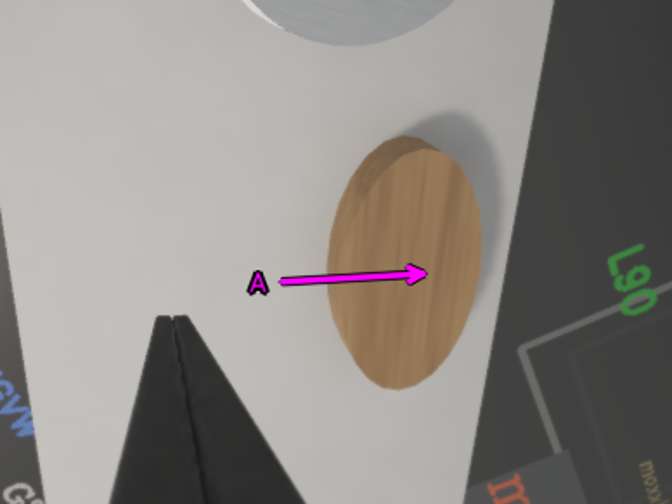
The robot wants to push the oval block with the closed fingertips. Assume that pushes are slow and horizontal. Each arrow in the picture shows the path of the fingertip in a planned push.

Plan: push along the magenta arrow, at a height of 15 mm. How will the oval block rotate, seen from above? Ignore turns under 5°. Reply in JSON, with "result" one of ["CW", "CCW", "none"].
{"result": "none"}
